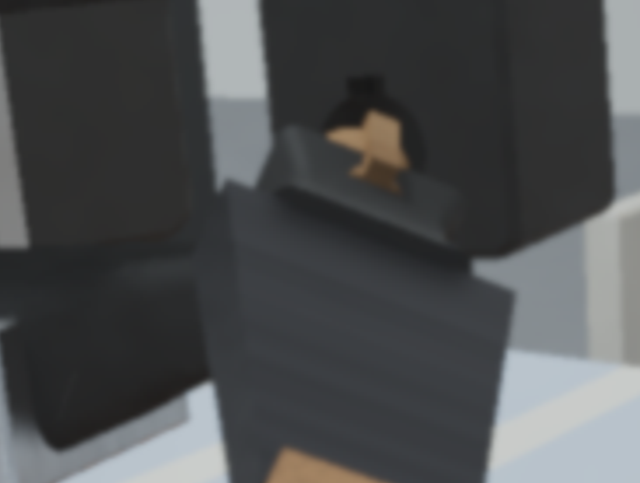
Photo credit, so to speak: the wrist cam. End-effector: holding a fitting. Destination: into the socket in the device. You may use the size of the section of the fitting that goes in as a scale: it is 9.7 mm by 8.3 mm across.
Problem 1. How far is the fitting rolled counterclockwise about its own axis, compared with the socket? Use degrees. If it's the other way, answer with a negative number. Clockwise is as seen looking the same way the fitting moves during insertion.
-32
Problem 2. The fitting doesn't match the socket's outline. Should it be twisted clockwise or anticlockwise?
anticlockwise
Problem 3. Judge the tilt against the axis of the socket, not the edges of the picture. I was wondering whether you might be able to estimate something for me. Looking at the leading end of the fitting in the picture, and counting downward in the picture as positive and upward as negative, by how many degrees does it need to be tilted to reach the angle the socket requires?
+22°
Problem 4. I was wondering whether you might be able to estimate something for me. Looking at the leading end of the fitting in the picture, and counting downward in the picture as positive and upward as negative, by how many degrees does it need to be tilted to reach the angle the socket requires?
+22°
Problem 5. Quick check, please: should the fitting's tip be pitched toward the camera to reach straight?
Yes
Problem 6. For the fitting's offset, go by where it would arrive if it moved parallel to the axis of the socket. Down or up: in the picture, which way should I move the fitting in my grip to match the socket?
up
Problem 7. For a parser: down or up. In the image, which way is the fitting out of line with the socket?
down
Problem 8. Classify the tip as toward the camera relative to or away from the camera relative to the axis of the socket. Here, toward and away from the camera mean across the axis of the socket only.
toward
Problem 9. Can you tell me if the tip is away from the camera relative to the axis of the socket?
no
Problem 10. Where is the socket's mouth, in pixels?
[371, 152]
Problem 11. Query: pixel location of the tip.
[354, 179]
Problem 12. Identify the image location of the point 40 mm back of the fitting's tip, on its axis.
[355, 454]
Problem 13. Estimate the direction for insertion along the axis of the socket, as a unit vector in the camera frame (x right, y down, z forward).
[0.39, -0.26, 0.89]
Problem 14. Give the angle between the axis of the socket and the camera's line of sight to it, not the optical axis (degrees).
23 degrees
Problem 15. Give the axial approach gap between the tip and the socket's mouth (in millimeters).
13.0 mm
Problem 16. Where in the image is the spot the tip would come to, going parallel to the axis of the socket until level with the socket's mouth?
[417, 161]
